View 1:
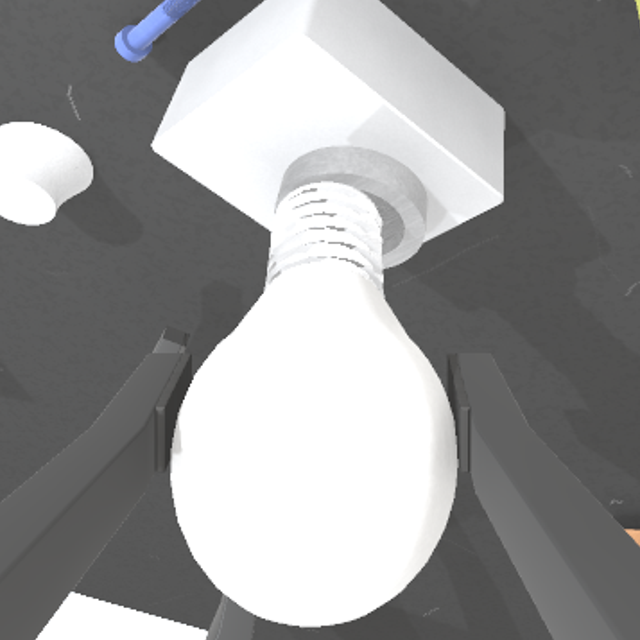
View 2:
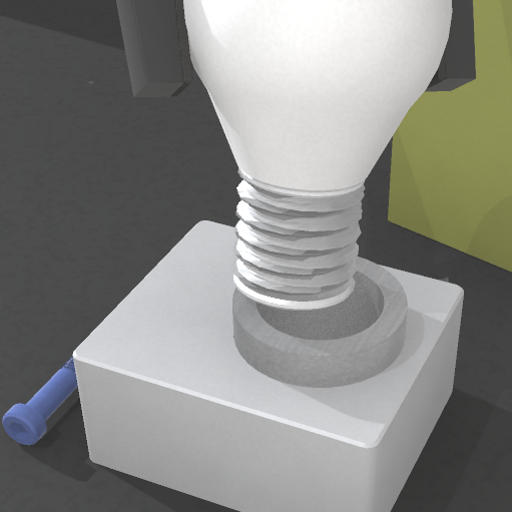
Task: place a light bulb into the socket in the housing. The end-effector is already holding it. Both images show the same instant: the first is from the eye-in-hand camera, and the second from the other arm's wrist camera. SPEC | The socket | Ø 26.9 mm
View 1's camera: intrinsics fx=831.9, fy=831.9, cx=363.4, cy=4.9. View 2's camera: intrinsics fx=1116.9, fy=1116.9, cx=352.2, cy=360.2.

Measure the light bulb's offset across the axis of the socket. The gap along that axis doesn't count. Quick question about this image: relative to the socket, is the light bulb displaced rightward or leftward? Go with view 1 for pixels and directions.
It's displaced leftward.
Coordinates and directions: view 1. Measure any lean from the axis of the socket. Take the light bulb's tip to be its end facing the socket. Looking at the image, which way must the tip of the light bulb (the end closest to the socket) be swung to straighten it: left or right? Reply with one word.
right
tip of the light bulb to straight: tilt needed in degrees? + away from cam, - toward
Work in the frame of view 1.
-9°
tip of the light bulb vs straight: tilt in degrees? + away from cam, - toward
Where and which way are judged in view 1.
+9°
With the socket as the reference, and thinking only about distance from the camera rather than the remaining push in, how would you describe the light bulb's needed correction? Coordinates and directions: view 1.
Further from the camera
